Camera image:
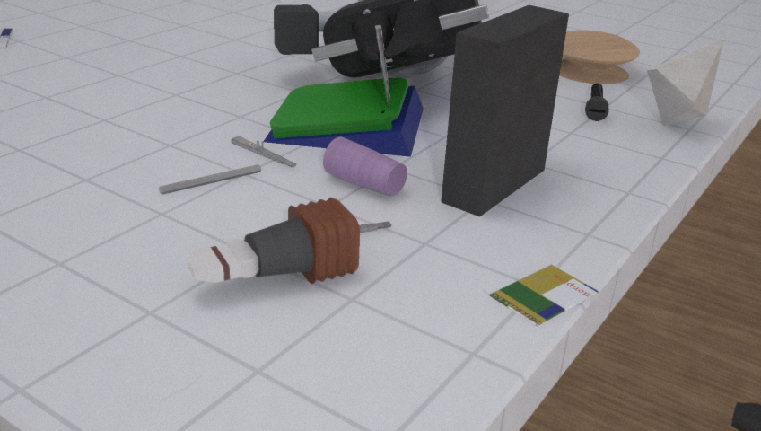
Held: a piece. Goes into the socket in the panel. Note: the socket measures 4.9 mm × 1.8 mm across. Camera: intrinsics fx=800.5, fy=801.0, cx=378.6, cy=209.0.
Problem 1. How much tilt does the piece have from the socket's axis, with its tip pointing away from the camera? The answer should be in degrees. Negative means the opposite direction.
0

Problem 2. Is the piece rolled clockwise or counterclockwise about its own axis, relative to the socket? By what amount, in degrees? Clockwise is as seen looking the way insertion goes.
Hard to tell from this view: probably between 34° clockwise and 31° counterclockwise. I'd look again from closer, or from another side.

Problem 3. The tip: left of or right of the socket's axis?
right

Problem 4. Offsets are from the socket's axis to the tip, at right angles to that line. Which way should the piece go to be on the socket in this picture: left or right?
left

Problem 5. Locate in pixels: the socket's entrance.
(383, 112)

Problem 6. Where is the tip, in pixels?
(389, 109)

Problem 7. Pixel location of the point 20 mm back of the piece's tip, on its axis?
(385, 77)

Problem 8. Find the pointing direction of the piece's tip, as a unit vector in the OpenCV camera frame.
[0.14, 0.88, 0.45]

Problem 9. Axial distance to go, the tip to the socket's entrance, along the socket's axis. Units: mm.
0 mm

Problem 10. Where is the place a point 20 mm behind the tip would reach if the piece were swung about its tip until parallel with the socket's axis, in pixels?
(385, 77)

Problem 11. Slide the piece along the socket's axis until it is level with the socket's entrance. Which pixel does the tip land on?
(389, 109)
